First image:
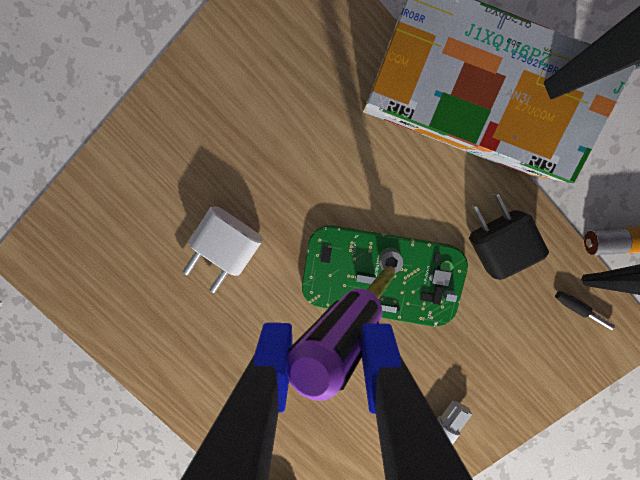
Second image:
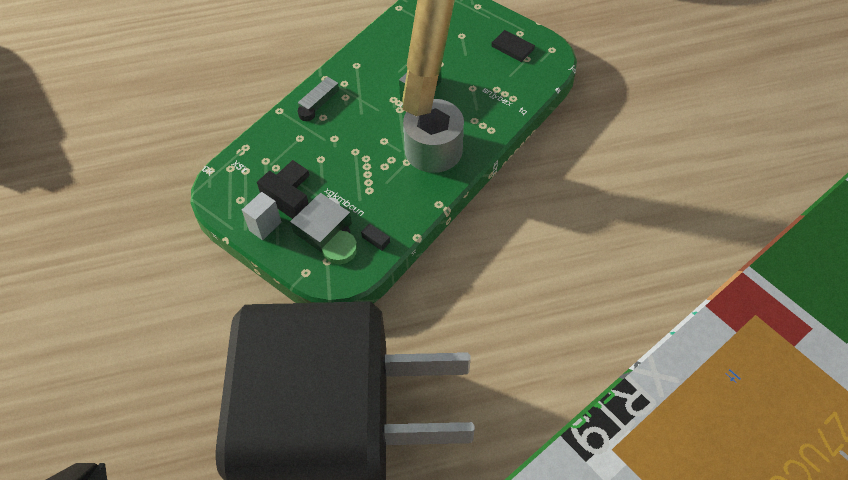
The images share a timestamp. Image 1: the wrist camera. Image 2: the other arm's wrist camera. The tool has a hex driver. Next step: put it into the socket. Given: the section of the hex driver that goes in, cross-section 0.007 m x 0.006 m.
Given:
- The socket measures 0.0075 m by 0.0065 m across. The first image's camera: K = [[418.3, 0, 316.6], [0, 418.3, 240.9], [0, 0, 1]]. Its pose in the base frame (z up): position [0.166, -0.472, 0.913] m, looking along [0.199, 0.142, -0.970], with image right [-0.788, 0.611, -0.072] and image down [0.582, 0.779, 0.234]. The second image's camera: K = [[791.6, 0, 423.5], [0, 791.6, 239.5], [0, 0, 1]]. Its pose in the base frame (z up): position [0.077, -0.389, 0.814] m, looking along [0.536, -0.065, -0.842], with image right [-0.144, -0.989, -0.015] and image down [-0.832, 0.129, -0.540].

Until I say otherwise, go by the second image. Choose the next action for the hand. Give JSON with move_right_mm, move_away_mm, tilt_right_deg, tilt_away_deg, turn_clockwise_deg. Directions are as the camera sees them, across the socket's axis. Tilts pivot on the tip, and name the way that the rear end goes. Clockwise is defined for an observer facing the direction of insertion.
{"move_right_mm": 3.6, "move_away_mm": -3.0, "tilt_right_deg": -10, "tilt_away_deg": -13, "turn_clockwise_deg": 9}
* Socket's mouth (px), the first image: [391, 262]
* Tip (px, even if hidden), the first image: [389, 271]
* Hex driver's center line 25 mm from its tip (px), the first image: [380, 283]
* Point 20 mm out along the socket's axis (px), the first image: [395, 273]
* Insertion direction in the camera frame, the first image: [0.07, -0.23, 0.97]
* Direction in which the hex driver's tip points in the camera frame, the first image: [0.35, -0.18, 0.92]
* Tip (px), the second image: [416, 108]
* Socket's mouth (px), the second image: [433, 121]
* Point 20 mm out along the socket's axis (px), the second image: [433, 50]
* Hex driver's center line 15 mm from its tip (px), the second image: [427, 45]
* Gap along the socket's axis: 0.9 mm
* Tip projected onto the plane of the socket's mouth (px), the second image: [416, 111]
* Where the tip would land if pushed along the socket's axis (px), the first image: [389, 270]
